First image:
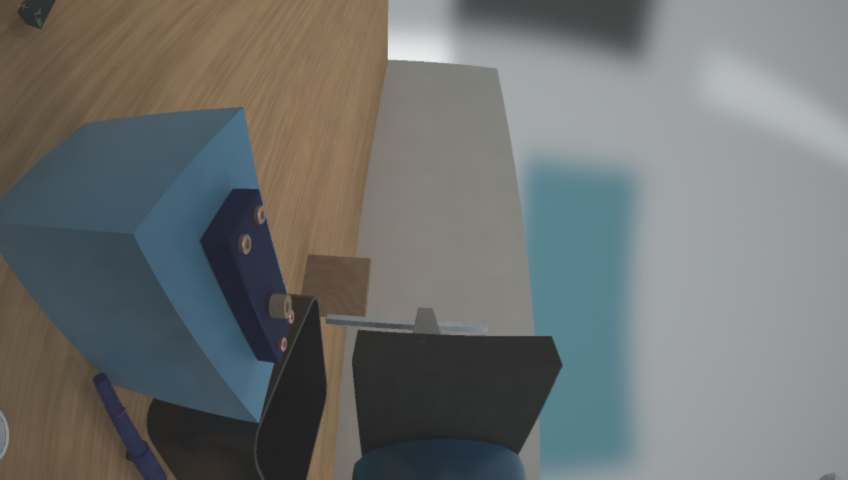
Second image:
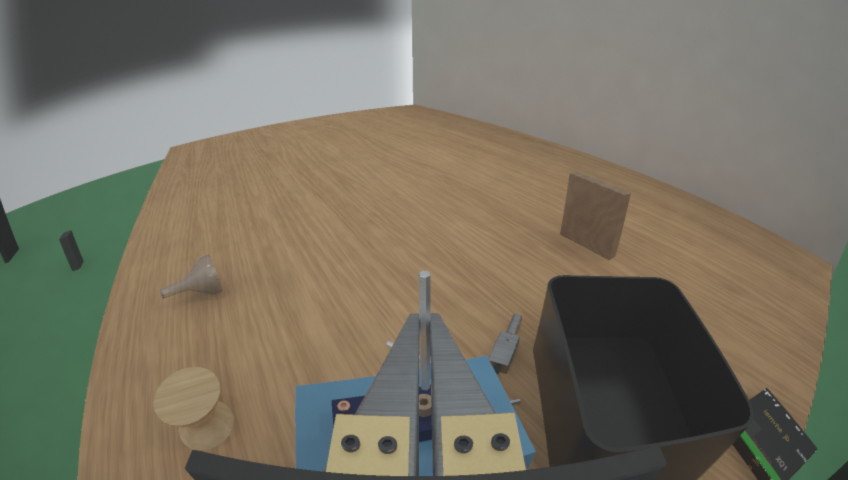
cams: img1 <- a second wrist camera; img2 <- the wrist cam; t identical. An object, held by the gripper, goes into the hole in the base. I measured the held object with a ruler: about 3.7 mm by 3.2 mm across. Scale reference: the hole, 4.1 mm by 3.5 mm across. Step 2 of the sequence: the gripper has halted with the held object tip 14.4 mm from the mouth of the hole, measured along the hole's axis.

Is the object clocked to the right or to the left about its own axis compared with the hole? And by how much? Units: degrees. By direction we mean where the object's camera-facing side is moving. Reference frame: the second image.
Hard to tell from this view: somewhere between 16 deg left and 15 deg right. I'd look again from closer, or from another side.

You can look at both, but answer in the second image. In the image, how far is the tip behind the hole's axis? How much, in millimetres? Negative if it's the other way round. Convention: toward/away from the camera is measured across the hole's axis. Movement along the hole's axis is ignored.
-3.6

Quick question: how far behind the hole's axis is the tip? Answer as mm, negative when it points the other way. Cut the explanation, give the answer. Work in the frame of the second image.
-3.6

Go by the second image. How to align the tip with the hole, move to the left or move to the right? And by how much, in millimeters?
Left, 0.7 mm

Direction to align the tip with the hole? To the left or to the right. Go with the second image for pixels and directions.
Left
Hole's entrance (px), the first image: x=287, y=306
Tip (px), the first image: x=326, y=319
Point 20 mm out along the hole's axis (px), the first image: x=344, y=311
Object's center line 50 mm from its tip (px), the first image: x=478, y=327
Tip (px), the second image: x=425, y=387
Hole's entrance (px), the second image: x=423, y=401
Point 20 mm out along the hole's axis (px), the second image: x=423, y=370
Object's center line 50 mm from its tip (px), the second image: x=424, y=280
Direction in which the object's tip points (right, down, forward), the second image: [0.01, 0.88, 0.48]
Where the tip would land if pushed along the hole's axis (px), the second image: x=425, y=408
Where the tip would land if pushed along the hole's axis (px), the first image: x=285, y=315

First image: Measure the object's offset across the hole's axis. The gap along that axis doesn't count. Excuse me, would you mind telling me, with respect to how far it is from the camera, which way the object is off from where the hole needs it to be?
Too near the camera

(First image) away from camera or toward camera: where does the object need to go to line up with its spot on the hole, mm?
away from camera, 2.3 mm
